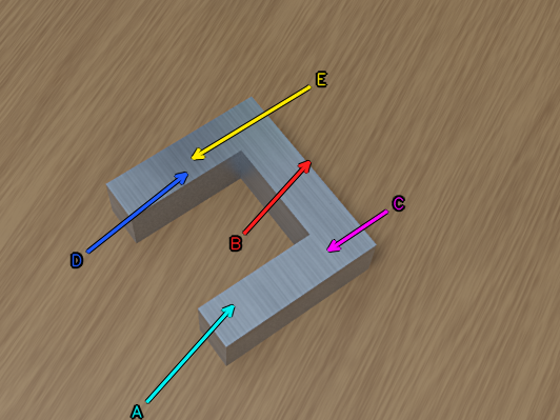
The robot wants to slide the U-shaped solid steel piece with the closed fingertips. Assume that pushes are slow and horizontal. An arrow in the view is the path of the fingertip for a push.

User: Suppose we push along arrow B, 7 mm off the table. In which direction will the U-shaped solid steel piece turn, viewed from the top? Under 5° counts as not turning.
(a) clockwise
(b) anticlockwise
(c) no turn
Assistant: c
